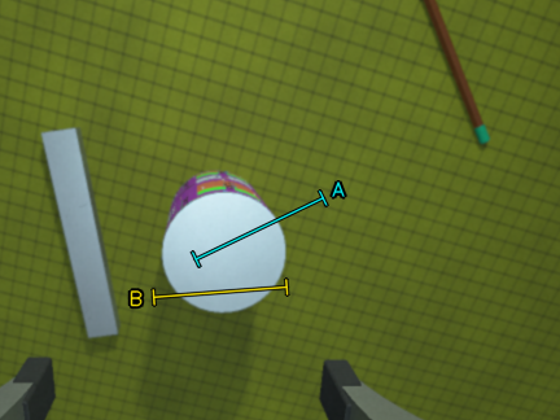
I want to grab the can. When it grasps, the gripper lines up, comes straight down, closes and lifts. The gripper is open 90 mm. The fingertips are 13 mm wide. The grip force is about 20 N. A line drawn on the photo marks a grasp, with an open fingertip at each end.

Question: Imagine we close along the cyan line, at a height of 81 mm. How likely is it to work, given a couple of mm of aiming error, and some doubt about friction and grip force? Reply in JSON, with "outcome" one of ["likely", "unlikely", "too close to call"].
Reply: {"outcome": "unlikely"}
